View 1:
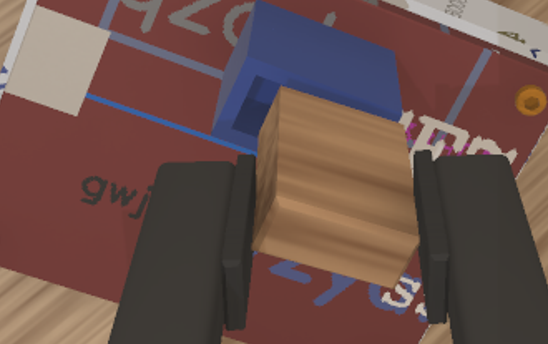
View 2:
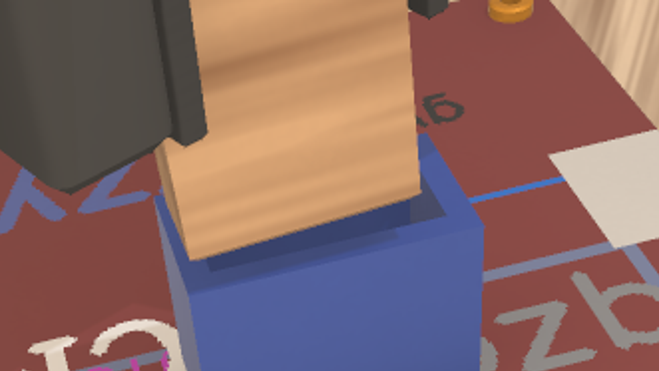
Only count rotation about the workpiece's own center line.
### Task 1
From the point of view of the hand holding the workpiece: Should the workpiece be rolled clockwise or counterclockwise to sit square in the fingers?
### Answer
counterclockwise

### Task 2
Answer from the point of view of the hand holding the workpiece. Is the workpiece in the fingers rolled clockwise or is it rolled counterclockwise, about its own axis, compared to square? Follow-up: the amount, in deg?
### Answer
23° clockwise

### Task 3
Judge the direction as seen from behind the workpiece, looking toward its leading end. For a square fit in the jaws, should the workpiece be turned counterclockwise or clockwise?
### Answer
counterclockwise

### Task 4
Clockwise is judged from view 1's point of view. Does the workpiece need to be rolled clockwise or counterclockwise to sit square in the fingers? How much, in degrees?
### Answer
23° counterclockwise
